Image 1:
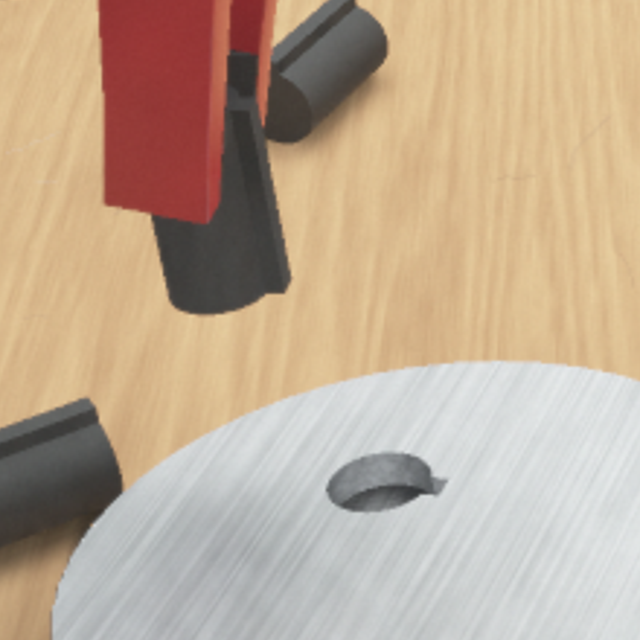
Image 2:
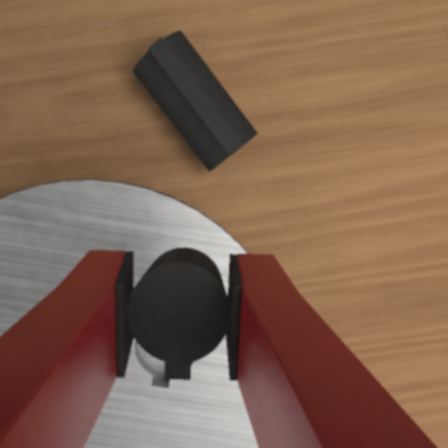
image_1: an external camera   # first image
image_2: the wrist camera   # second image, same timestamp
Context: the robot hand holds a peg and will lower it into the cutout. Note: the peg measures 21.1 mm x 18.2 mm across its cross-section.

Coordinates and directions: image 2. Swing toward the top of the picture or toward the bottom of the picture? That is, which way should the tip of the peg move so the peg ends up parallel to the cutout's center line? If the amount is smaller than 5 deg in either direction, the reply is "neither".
neither

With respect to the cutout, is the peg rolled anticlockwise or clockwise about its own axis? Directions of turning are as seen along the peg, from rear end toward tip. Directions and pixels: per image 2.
Anticlockwise

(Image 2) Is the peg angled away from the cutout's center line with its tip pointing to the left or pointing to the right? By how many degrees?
0 deg

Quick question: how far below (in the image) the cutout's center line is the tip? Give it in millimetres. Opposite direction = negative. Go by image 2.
-24.0

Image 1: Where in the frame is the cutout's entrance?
[379, 482]

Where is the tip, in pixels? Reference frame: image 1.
[221, 287]

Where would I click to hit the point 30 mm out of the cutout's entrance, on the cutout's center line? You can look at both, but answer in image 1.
[355, 340]

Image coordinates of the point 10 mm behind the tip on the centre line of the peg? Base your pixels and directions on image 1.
[211, 238]

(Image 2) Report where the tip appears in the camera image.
[183, 286]

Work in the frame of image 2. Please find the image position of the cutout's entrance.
[166, 347]

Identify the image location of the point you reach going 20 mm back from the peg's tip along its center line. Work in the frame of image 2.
[181, 299]

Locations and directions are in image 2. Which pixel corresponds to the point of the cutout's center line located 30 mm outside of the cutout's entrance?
[160, 376]

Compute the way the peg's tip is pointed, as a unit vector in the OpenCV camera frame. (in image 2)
[0.01, -0.14, 0.99]

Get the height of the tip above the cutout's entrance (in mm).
37.4

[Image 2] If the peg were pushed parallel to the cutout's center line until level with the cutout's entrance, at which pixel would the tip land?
[186, 267]

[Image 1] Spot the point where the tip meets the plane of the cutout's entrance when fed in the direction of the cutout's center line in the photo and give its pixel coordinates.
[255, 464]
